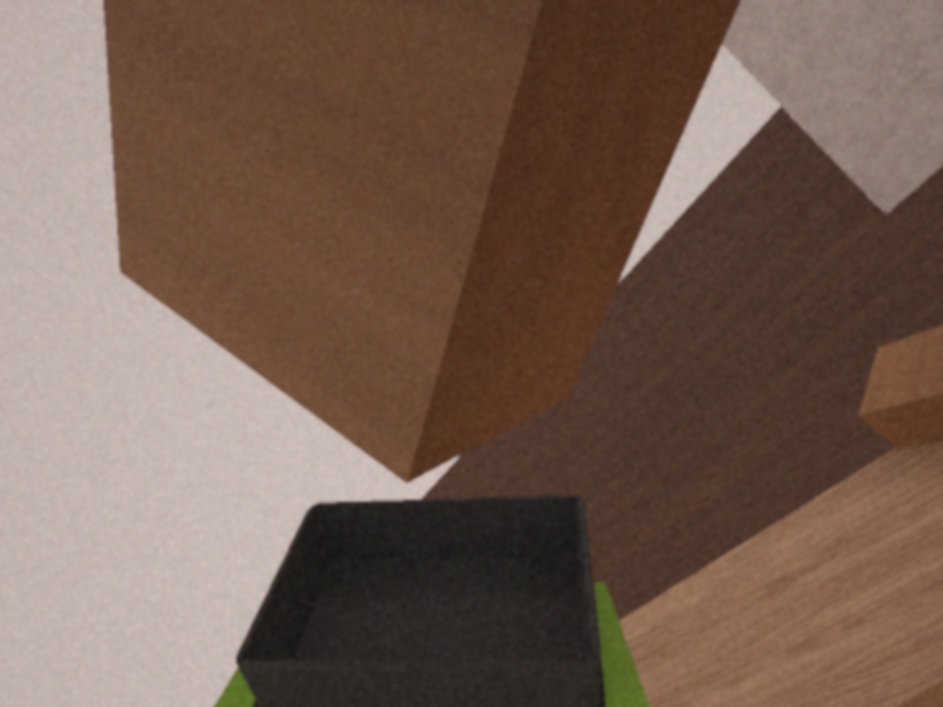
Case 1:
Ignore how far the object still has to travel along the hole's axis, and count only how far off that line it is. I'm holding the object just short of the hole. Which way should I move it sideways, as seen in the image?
Right.
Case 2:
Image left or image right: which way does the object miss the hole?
Image left
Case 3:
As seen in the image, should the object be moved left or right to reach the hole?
Right
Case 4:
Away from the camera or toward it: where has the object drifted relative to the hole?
Away from it
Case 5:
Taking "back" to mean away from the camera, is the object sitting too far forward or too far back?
too far back
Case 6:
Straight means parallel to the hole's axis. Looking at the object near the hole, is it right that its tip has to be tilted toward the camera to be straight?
Yes
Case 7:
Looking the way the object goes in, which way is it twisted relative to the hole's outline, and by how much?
Clockwise, 32°
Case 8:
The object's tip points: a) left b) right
a
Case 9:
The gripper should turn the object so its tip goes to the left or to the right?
So the tip goes to the right.
